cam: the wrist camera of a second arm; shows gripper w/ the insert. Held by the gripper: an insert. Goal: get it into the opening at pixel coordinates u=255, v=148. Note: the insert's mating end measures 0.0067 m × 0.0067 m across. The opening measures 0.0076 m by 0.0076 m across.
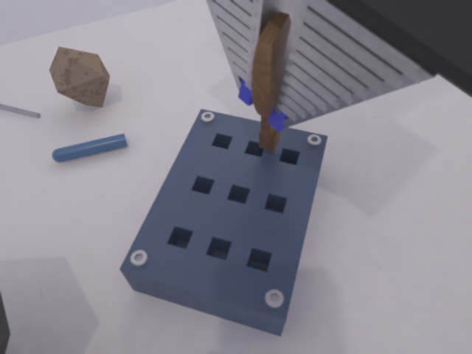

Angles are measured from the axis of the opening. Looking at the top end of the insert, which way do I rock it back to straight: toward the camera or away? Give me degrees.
Away from the camera, 10°
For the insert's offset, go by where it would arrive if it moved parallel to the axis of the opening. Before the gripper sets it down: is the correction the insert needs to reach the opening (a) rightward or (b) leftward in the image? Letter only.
b
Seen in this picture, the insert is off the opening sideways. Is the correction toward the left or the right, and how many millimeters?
Toward the left, 6.0 mm
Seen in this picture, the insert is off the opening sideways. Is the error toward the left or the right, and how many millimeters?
Toward the right, 6.0 mm
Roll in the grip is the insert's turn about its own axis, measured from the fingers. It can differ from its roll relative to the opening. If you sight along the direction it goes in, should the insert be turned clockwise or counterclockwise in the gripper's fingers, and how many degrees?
Clockwise, 20 degrees
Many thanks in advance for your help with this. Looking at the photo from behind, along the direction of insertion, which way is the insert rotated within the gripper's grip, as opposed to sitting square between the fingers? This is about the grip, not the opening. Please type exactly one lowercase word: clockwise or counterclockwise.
counterclockwise
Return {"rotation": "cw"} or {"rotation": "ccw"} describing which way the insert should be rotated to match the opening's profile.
{"rotation": "ccw"}
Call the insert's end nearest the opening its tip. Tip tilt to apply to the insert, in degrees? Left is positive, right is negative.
+2°
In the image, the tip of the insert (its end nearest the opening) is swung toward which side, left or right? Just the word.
right
